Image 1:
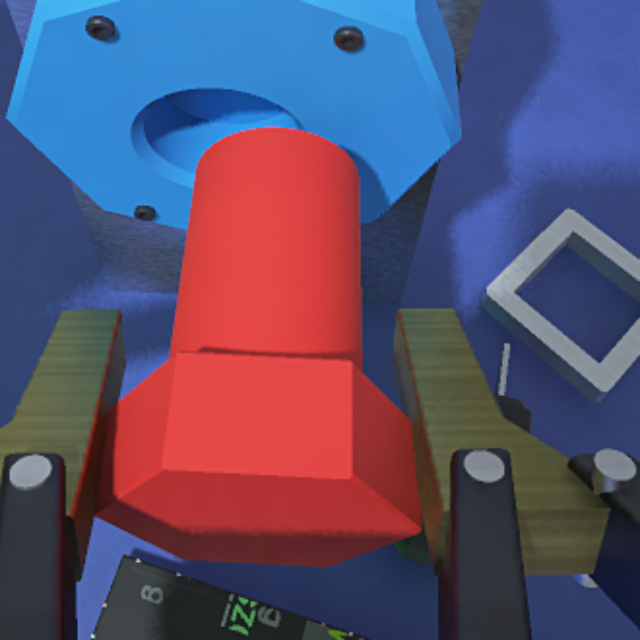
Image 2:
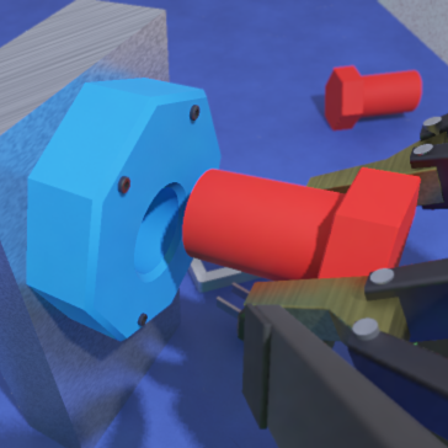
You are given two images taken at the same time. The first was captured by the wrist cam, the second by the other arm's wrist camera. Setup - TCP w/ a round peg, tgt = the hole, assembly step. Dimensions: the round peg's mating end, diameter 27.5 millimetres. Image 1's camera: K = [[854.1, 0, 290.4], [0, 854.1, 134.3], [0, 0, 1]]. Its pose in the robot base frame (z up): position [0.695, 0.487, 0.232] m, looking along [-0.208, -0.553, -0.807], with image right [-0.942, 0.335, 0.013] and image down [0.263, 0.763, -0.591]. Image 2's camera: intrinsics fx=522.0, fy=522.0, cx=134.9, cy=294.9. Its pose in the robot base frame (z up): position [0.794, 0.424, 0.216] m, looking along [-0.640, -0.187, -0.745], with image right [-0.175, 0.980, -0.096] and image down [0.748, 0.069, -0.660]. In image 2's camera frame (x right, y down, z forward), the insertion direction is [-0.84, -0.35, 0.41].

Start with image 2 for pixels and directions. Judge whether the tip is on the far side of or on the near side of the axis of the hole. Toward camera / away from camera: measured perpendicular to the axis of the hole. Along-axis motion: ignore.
Far side
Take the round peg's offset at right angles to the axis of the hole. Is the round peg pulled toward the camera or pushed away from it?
pushed
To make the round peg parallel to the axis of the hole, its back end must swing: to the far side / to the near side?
Far side
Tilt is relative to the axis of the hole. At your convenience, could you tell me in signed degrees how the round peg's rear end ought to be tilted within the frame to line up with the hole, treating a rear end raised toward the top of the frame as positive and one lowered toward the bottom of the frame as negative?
-4°
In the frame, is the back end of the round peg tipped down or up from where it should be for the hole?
up
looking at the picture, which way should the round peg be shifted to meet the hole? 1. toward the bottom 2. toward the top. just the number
1
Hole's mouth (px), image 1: (220,145)
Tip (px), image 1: (277,181)
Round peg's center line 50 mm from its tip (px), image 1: (258,485)
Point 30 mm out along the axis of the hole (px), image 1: (202,300)
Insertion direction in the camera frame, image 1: [0.04, -0.81, 0.59]
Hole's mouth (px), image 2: (162,233)
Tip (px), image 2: (204,214)
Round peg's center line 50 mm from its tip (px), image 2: (375,255)
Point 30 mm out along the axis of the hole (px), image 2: (253,264)
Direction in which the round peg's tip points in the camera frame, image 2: [-0.83, -0.29, 0.47]
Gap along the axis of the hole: 0.9 cm
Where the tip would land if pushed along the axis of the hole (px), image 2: (178,206)
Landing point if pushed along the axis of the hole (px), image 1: (280,138)
